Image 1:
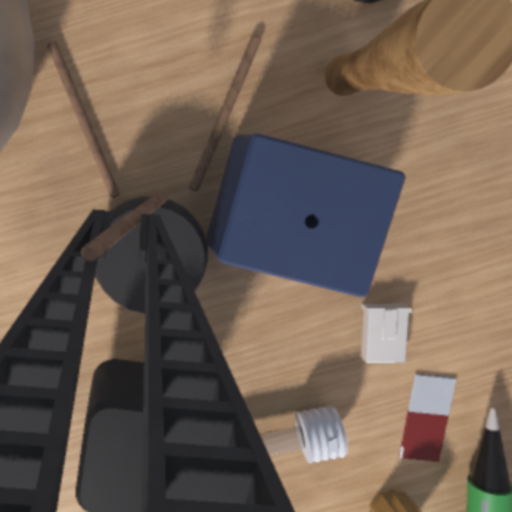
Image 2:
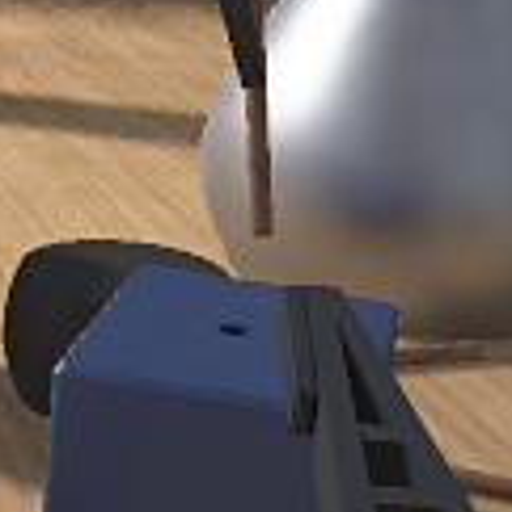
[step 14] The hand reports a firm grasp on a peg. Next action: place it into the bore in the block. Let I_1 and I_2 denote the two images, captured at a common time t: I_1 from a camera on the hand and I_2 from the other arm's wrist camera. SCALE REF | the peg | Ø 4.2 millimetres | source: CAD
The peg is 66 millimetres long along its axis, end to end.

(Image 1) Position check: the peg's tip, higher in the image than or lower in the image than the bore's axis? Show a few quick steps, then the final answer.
Tip at [162, 196], bore at [311, 221]
Gap along the axis ≈ 0.7 mm
Pushed straight in, it lands at [162, 196]
Its miss has a component of 25.8 px up in the image
Scale that way ≈ 2.8 px/mm
Offset = 25.8 / 2.8 = 9.2 mm
Answer: higher
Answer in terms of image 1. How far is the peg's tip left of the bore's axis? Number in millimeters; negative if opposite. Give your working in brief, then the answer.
Tip at [162, 196], bore at [311, 221]
Gap along the axis ≈ 0.7 mm
Pushed straight in, it lands at [162, 196]
Its miss has a component of 150.4 px left
Scale that way ≈ 2.81 px/mm
Offset = 150.4 / 2.81 = 53.5 mm
Answer: 53.5
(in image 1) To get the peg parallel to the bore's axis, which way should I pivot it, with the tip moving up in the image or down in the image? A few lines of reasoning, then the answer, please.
Tip at [162, 196]
50 mm back along its center line: [111, 235]
If it were straight, that would be at [172, 215]
The difference has a component of 21.8 px down in the image
At about 3.74 px/mm, that's 21.8 / 3.74 = 5.8 mm
Its rear end leans asin(5.8 / 50) = 7° that way, so its tip points up in the image
Answer: down
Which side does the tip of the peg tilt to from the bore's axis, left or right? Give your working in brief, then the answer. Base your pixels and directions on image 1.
Tip at [162, 196]
50 mm back along its center line: [111, 235]
If it were straight, that would be at [172, 215]
The difference has a component of 60.3 px left
At about 3.78 px/mm, that's 60.3 / 3.78 = 16.0 mm
Its rear end leans asin(16.0 / 50) = 19° that way, so its tip points right
Answer: right
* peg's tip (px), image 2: [262, 237]
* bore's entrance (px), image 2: [233, 330]
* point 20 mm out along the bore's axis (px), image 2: [247, 212]
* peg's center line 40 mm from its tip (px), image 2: [253, 31]
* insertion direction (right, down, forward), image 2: [-0.10, 0.94, 0.32]
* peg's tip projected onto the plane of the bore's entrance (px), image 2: [261, 240]
